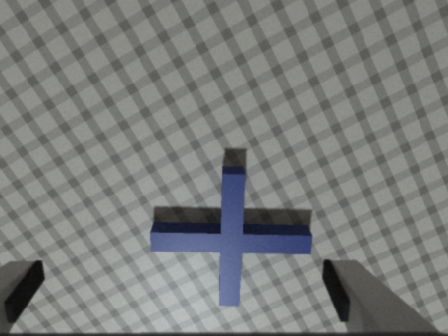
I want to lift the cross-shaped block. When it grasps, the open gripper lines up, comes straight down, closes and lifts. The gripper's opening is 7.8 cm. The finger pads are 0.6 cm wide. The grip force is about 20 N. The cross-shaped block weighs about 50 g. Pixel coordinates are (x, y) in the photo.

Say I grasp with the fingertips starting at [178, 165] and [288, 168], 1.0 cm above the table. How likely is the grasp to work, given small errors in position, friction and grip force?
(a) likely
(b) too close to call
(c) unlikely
b
